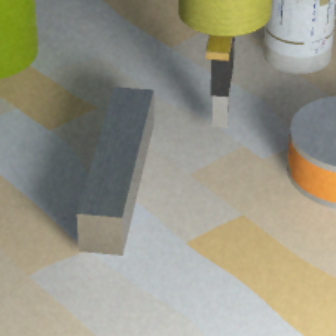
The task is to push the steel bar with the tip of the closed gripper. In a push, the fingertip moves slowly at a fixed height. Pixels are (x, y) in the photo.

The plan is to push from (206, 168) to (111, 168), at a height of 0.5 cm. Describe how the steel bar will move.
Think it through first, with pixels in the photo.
In the photo, it goes mostly left.
The center of mass is at (117, 166). Projected to the push's height, it's at (118, 179).
The push's line passes above the center of mass.
Pushing left, above the center of mass, turns it counterclockwise.
Answer: It slides, and turns counterclockwise by about 10° (seen from above).
